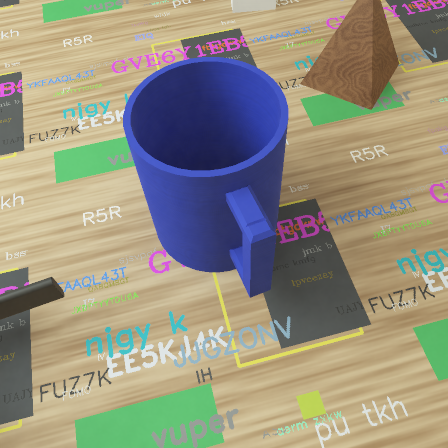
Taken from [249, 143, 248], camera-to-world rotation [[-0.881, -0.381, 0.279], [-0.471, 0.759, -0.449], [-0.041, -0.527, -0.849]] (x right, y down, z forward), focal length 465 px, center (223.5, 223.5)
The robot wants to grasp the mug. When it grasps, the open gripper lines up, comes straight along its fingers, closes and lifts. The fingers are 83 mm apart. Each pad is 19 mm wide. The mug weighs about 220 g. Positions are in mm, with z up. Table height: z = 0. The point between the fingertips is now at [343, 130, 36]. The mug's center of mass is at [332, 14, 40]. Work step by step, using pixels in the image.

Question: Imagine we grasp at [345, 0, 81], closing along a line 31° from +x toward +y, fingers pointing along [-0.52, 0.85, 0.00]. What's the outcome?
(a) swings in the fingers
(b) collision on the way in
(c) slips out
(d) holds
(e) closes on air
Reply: Open fingertips: [121, 116] and [286, 104]
Their height above the table: 81 mm
Way in: clear.
The fingers overlap it by 27 mm from their tips.
Width at the pads: 71 mm
Once gripped, the pads press on it about 20° from head-on.
Weight: about 220 g
Center of mass: [216, 187]
The pads can hold that.
Answer: d
